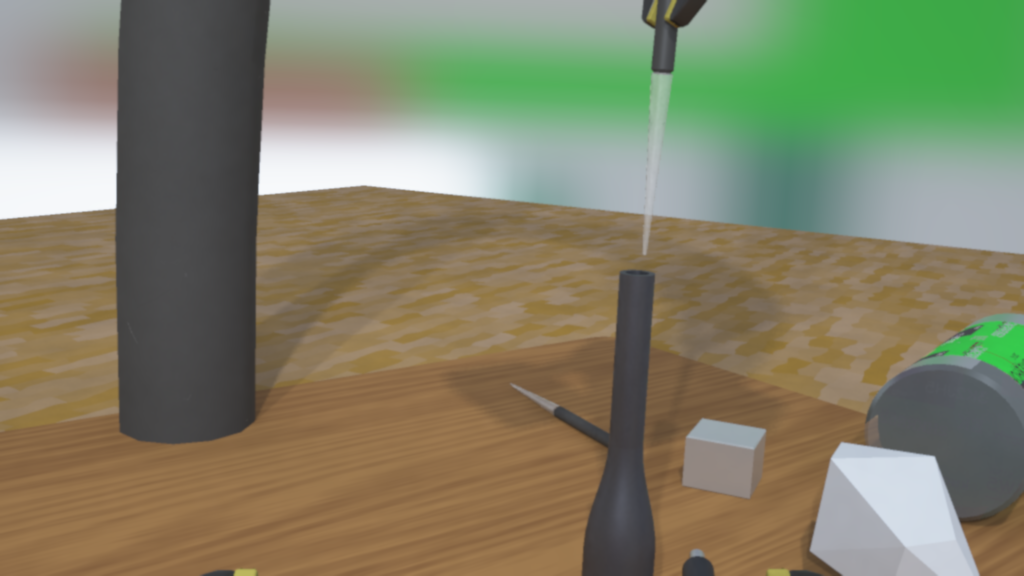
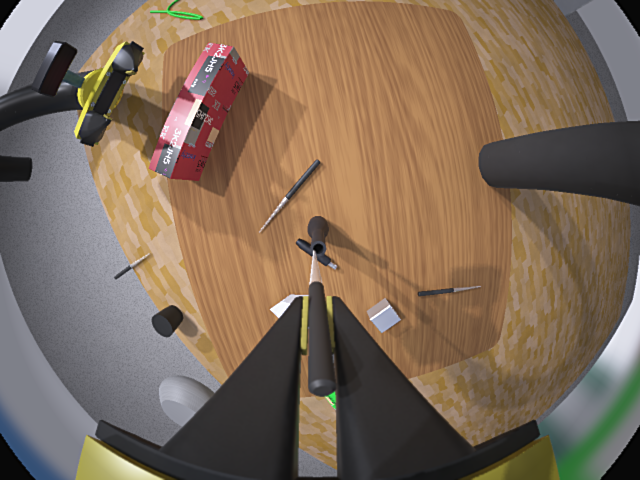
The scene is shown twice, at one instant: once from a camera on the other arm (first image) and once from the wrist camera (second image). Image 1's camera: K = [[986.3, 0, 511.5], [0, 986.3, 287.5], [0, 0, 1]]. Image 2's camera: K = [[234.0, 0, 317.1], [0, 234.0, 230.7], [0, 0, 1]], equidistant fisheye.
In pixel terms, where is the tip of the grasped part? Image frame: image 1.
(644, 254)
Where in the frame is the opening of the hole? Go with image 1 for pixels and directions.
(637, 272)
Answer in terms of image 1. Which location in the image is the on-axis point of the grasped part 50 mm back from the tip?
(662, 70)
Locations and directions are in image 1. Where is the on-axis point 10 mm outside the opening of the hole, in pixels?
(639, 237)
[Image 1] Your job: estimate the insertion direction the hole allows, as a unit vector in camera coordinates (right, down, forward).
[-0.04, 0.98, 0.20]
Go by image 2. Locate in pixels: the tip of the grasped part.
(314, 251)
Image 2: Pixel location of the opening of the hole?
(318, 248)
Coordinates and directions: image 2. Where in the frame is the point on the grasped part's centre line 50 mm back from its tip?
(316, 288)
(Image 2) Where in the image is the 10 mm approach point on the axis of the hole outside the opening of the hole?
(318, 252)
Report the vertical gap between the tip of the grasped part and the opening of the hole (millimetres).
5.6 mm
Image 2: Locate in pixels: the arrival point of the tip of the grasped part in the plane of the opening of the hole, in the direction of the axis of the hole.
(314, 249)
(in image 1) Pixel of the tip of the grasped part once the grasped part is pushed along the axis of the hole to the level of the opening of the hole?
(643, 274)
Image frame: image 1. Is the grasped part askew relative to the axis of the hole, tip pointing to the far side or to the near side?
Near side
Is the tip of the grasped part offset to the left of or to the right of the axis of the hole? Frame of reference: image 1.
Right
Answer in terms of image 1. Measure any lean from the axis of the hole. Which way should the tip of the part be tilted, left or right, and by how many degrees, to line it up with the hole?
Right, 2 degrees
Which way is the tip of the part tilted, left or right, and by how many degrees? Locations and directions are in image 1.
Left, 2 degrees
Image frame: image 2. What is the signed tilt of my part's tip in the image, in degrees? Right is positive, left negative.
-2°
